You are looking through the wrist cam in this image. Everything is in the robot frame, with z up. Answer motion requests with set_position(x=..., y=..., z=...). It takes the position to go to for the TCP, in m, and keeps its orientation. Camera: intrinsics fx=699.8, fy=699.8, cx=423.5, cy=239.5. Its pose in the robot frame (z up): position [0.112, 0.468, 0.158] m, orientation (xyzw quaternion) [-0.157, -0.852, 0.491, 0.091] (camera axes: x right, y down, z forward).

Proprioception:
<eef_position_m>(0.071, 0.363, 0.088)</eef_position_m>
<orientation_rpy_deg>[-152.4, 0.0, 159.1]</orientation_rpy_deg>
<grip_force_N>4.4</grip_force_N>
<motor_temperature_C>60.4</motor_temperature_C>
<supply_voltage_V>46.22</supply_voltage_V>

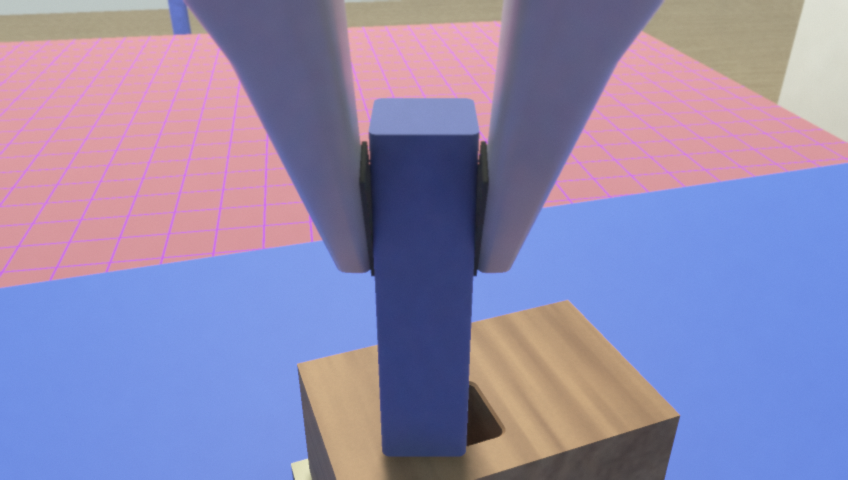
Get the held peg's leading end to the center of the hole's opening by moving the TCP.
set_position(x=0.064, y=0.361, z=0.087)
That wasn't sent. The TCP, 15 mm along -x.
set_position(x=0.056, y=0.363, z=0.088)
